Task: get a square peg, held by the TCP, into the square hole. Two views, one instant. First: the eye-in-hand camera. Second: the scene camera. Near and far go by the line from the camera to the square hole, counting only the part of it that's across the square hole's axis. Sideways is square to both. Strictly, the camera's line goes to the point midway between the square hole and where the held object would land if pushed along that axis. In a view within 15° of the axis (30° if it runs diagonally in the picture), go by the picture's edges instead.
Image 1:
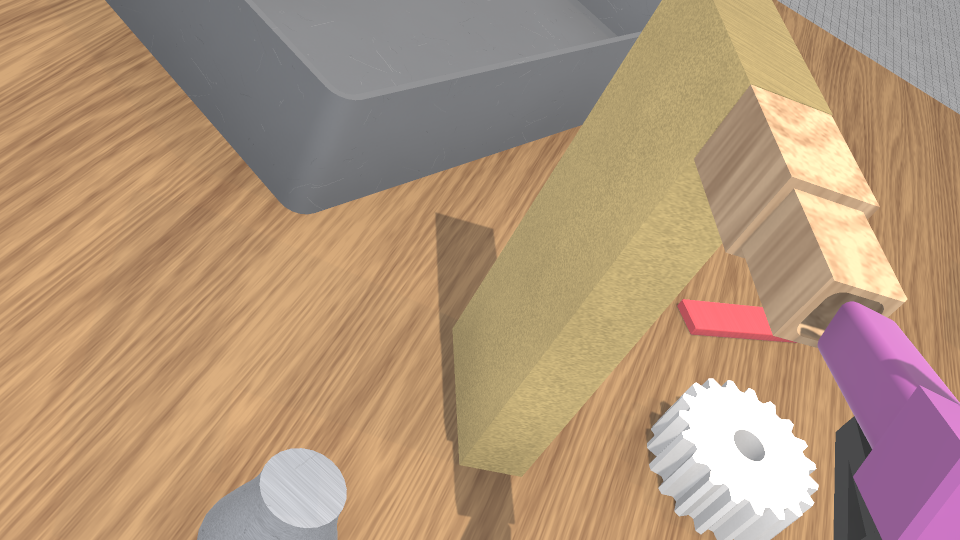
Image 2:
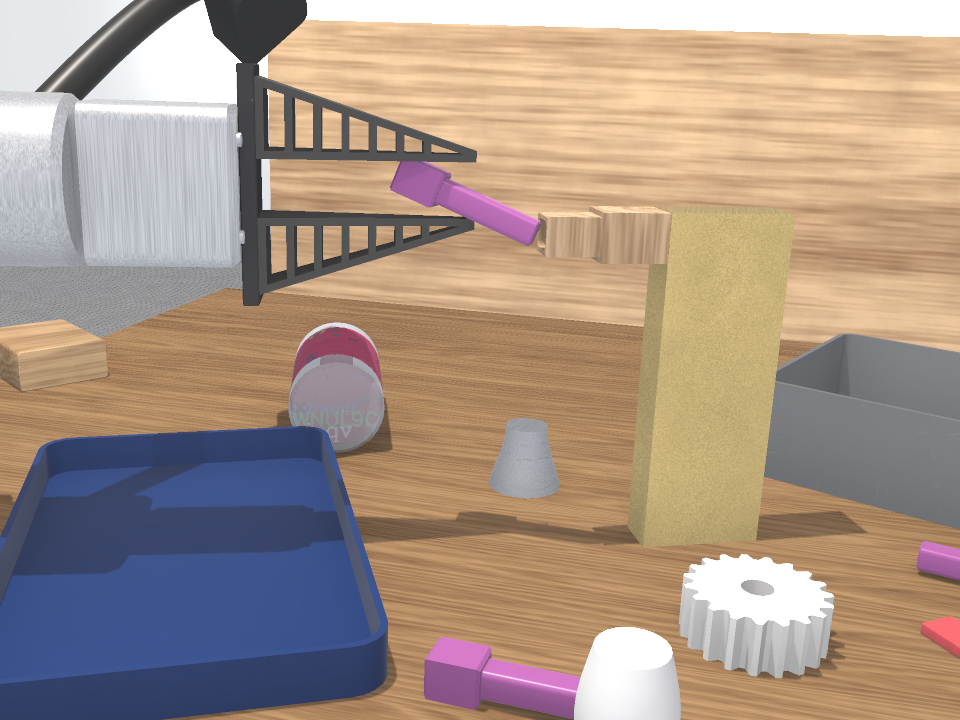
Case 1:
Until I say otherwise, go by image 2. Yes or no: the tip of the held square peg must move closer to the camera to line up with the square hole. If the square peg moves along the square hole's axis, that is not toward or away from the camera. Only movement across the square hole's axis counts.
No
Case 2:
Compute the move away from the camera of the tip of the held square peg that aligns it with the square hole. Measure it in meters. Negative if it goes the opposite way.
0.0019
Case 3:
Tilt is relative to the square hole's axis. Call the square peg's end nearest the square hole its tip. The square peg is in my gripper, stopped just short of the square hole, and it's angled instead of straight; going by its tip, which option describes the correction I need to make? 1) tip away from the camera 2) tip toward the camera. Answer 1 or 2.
1
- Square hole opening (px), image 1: [840, 319]
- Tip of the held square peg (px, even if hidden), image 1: [856, 335]
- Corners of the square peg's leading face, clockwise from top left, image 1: [847, 301], [895, 325], [865, 369], [817, 345]
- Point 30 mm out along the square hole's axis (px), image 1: [911, 484]
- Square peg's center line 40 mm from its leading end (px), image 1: [937, 458]
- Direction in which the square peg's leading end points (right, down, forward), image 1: [0.14, -0.29, 0.95]
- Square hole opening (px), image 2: [542, 234]
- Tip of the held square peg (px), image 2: [535, 234]
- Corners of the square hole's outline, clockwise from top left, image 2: [539, 217], [546, 221], [545, 251], [537, 246]
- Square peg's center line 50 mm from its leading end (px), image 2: [415, 178]
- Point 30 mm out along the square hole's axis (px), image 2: [463, 233]
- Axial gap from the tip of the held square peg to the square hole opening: 0.0030 m
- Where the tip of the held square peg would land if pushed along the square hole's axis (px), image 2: [543, 234]
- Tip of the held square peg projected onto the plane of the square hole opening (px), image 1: [850, 321]
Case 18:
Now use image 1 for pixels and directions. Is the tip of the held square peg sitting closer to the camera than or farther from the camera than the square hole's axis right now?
Farther
